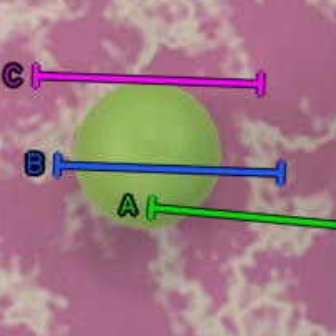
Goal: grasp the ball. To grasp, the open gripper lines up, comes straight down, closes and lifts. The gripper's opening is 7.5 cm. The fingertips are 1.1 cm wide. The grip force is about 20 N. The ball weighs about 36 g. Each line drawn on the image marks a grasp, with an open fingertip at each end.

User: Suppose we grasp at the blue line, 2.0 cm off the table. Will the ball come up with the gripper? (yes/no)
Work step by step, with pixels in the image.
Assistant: Open fingertips: (57, 165) and (281, 173)
Way in: clear.
The fingers overlap it by 2.8 cm from their tips.
Width at the pads: 4.8 cm
Once gripped, the pads press on it head-on.
Weight: about 36 g
Center of mass: (146, 155), 0.4 cm horizontally from the middle of where it's gripped
The pads can hold that.
Answer: yes
